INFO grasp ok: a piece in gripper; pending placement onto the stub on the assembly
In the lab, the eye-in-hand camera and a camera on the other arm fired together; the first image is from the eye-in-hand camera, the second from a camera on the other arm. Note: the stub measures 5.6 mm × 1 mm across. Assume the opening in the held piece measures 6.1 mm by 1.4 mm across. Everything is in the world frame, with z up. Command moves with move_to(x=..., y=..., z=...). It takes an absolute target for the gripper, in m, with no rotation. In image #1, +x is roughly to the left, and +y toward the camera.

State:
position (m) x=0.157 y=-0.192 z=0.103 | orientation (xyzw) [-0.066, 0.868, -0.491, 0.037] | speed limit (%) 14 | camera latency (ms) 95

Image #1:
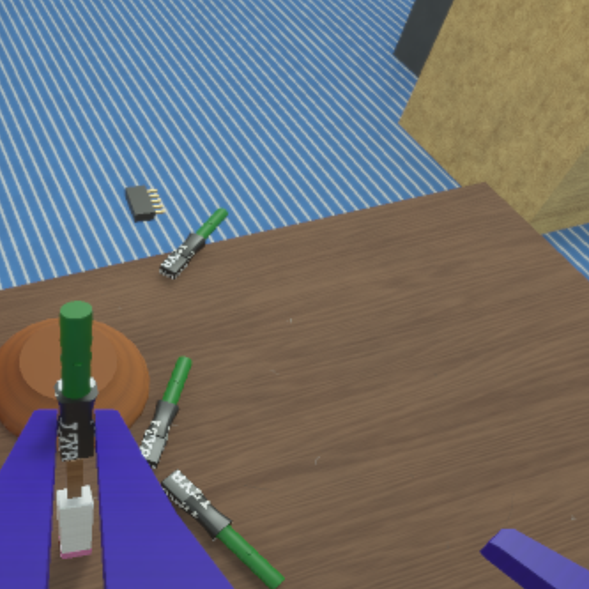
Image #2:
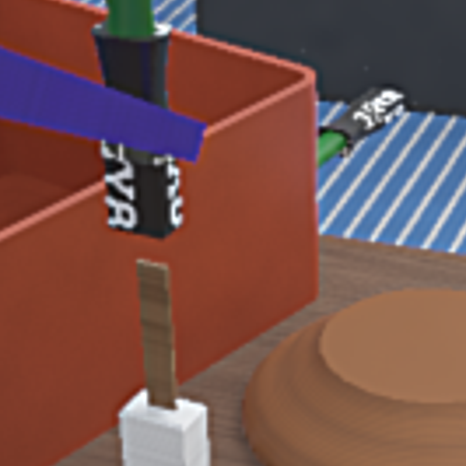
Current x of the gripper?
0.157 m

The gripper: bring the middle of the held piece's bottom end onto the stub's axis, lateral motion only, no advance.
move_to(x=0.158, y=-0.194, z=0.103)

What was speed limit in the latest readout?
14%
